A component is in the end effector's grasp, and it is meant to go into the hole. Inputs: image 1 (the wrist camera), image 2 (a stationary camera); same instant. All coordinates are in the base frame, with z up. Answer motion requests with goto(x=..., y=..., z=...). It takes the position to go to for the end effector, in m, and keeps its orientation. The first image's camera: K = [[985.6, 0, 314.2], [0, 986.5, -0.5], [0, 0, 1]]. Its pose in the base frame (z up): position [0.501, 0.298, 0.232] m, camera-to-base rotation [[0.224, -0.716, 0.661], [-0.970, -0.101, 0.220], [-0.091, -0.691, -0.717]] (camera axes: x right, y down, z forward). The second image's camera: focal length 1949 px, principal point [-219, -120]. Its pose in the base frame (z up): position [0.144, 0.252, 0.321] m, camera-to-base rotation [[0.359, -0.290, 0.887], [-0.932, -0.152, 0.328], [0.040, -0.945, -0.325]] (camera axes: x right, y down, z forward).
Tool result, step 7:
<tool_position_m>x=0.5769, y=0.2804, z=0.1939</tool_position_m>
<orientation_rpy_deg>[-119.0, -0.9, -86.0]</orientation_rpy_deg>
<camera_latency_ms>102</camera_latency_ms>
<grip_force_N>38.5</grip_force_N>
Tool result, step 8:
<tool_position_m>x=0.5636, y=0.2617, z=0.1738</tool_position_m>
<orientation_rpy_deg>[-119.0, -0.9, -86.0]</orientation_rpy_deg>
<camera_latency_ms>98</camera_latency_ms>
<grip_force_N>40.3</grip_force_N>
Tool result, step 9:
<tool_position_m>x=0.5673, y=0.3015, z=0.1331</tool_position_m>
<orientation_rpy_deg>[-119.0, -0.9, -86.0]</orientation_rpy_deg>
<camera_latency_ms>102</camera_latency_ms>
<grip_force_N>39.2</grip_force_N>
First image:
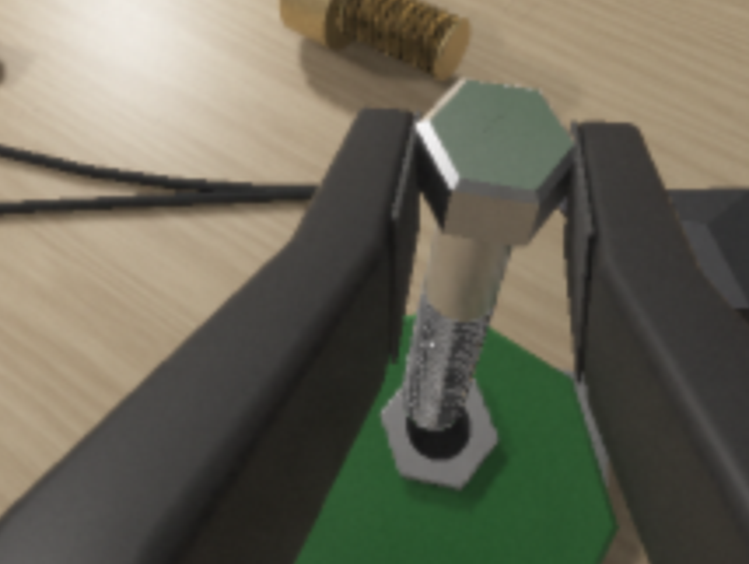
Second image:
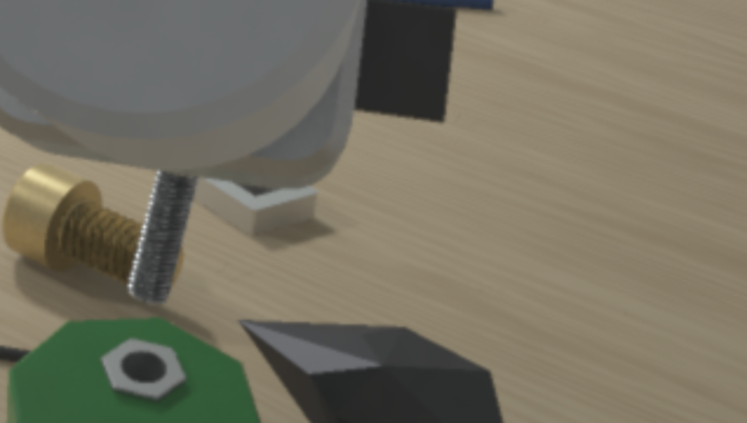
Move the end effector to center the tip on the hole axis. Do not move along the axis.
goto(x=0.5673, y=0.3012, z=0.1331)
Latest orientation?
[-119.0, -0.9, -86.0]
